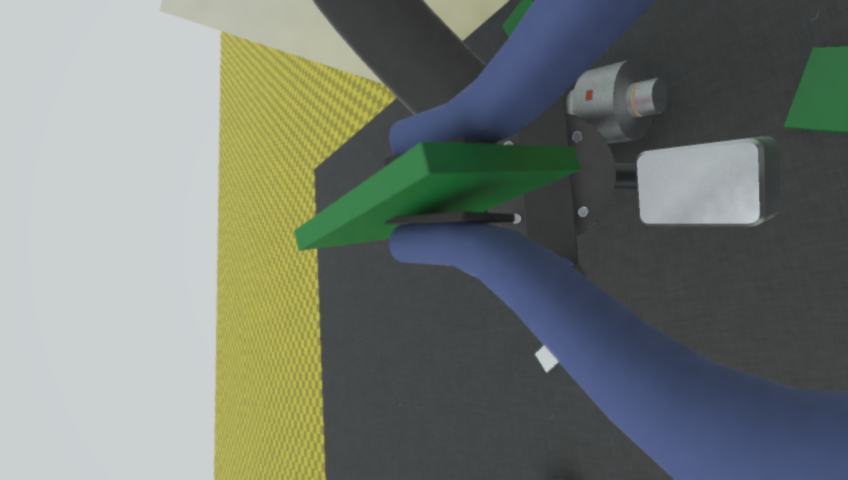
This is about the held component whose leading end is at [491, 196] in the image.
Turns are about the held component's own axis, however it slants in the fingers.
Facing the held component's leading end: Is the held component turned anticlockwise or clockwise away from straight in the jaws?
clockwise

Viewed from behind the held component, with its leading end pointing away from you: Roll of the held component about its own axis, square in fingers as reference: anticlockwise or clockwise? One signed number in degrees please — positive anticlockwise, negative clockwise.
+14.4

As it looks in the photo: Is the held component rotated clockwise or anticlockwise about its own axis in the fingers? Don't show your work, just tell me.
anticlockwise

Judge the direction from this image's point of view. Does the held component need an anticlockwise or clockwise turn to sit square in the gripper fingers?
clockwise
